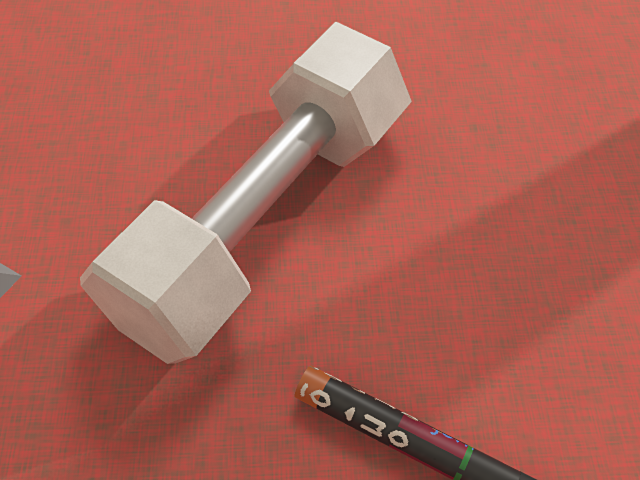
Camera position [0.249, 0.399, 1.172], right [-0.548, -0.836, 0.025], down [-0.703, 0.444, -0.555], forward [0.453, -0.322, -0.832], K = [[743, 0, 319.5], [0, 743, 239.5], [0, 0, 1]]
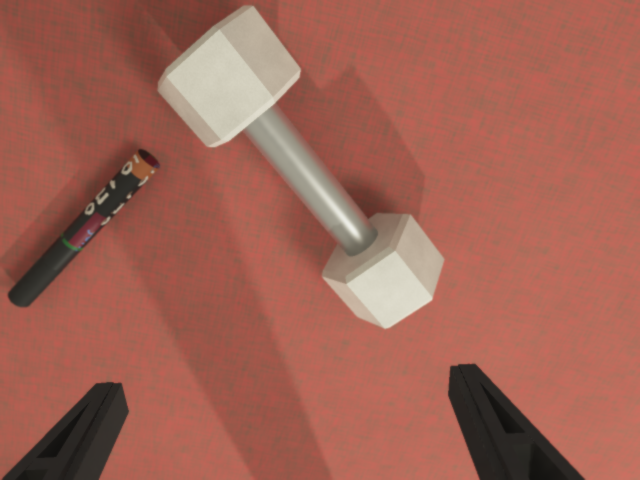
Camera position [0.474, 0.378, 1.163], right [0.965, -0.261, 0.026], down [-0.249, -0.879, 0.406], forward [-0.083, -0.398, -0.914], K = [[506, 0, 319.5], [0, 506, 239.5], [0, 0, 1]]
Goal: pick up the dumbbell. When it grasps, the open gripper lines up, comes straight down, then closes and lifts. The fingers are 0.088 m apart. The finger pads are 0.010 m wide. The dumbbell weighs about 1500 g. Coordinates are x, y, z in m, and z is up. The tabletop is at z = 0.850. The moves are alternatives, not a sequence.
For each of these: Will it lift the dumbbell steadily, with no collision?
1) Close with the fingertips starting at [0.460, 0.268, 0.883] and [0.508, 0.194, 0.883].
No
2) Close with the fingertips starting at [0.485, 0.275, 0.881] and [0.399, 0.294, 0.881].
No
